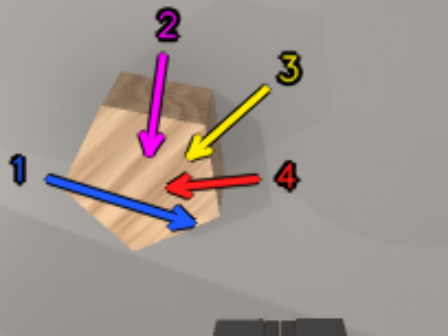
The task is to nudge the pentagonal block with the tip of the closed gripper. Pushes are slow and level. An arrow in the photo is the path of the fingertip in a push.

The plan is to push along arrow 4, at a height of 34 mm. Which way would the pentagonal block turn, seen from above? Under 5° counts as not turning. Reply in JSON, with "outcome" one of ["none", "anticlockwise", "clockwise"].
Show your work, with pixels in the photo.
The push goes from (256, 179) to (170, 187).
In the photo, it goes mostly left.
The center of mass is at (151, 157). Projected to the push's height, it's at (147, 169).
The push's line passes below the center of mass.
Pushing left, below the center of mass, turns it clockwise.
Answer: {"outcome": "clockwise"}
